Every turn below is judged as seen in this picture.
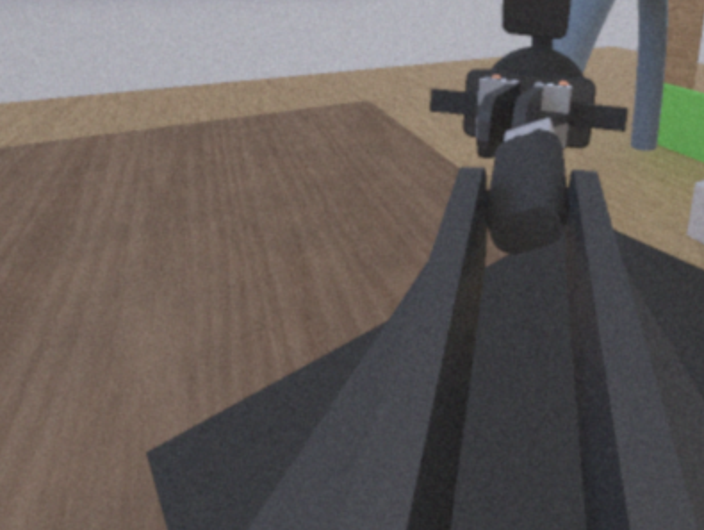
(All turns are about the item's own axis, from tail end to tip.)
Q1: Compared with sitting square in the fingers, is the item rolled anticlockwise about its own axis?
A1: yes
